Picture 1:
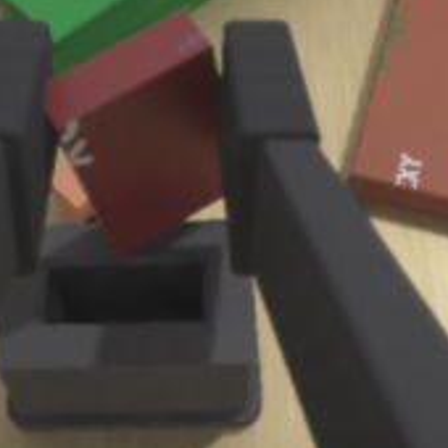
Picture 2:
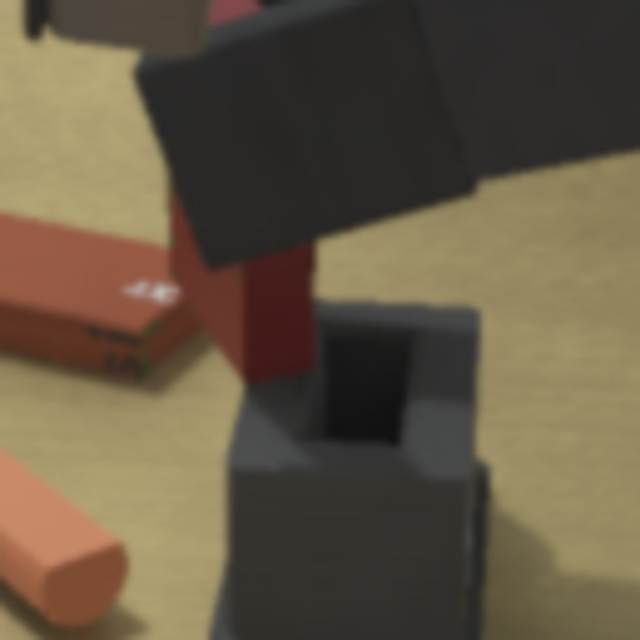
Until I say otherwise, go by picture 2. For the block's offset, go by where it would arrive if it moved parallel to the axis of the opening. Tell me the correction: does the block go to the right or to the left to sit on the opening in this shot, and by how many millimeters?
To the right, 14.1 millimeters

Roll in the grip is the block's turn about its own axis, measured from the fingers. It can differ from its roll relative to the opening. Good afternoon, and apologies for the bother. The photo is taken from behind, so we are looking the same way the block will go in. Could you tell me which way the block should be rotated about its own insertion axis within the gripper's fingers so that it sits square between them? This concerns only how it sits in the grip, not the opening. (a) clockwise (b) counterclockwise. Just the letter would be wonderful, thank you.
a

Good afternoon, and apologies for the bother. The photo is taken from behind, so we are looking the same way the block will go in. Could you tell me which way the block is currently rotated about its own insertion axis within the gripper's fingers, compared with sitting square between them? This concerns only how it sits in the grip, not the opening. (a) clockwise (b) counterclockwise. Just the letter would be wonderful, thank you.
b

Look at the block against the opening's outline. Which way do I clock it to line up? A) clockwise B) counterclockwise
A

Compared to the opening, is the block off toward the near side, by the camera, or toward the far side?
Toward the far side, 9.7 mm.

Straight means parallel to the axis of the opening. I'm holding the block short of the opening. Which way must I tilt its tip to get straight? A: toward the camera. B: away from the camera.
A
